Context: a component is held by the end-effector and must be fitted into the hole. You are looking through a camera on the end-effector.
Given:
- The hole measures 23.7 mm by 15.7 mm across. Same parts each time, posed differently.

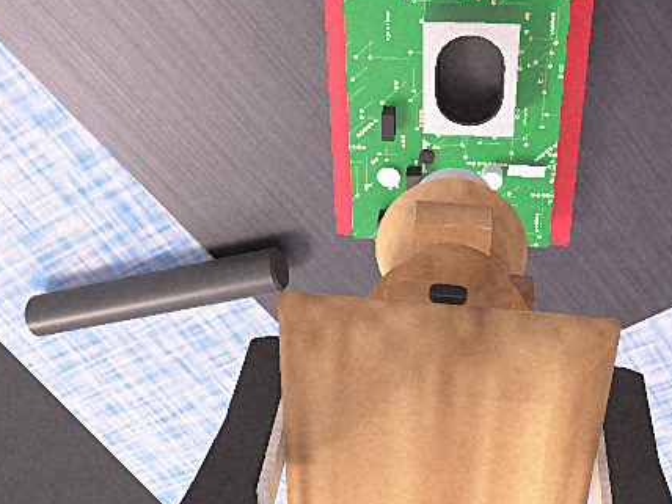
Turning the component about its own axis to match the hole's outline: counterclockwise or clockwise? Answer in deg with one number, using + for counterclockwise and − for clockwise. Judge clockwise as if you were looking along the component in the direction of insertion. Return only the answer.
2.1

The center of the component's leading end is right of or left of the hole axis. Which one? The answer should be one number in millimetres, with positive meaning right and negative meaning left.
-1.6

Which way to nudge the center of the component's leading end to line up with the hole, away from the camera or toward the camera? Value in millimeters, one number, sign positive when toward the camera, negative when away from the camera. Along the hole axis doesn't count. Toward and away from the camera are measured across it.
-1.0

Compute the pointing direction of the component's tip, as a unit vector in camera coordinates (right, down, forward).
[0.11, -0.50, 0.86]

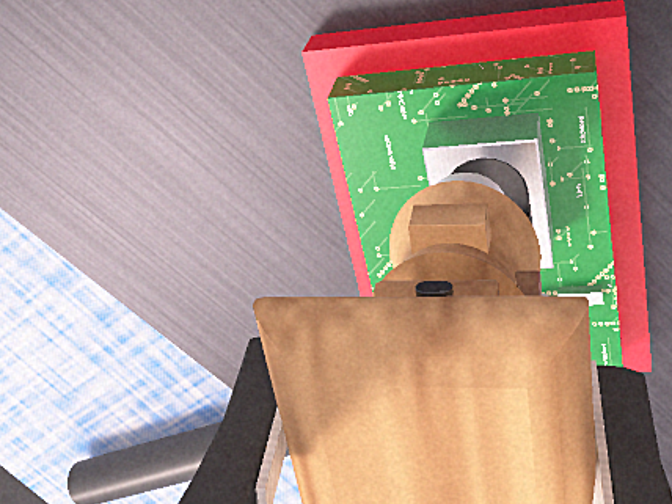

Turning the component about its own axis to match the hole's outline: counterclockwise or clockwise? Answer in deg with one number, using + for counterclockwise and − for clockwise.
2.7

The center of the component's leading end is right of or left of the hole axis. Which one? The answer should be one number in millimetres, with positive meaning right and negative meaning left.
-3.4

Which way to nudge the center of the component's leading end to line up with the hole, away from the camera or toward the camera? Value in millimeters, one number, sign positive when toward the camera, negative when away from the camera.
-5.2

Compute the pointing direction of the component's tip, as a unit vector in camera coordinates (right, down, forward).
[0.17, -0.47, 0.87]
